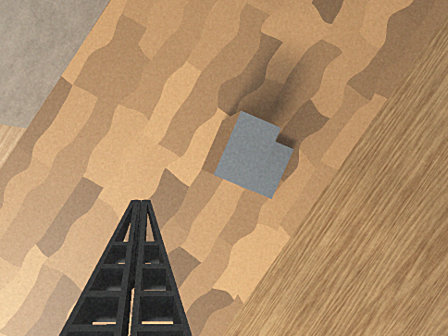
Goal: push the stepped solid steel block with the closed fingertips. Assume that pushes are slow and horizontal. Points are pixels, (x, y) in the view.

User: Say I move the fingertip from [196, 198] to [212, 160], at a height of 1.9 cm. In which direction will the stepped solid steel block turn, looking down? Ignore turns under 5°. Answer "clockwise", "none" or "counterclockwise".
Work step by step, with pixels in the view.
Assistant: In the view, it goes mostly up.
The center of mass is at [239, 153].
The push's line passes left of the center of mass.
Pushing up, left of the center of mass, turns it clockwise.
Answer: clockwise
